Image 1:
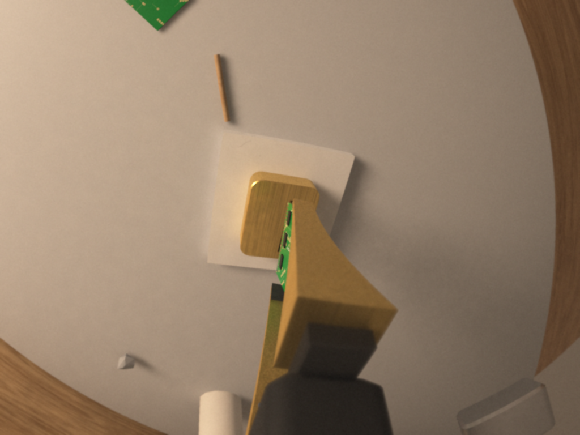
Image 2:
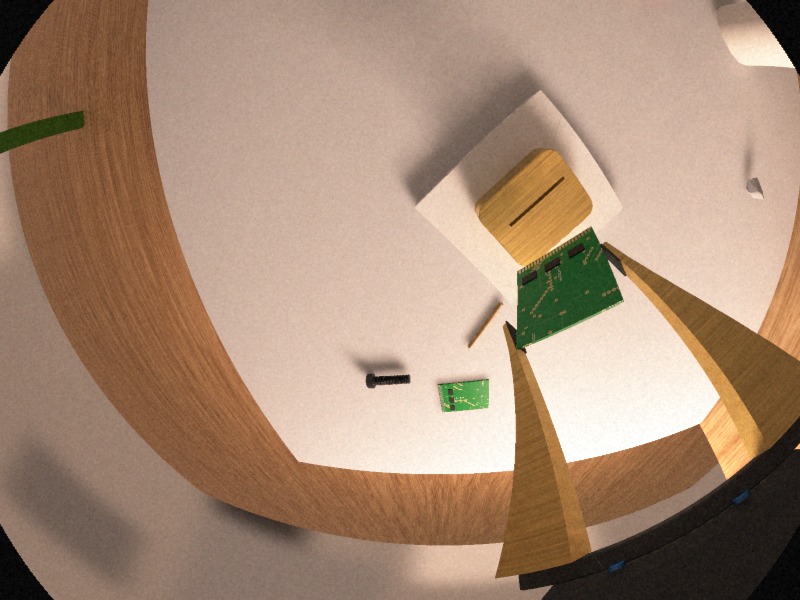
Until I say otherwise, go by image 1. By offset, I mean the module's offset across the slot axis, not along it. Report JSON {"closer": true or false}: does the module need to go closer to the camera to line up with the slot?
{"closer": false}
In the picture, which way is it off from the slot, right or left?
left
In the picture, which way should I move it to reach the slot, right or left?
right
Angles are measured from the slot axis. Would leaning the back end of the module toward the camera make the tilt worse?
Yes
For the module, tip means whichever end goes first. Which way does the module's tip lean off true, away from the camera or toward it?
Away
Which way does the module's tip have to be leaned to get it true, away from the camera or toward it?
Toward
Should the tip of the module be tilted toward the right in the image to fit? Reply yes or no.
yes
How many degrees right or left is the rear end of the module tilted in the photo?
7° right.
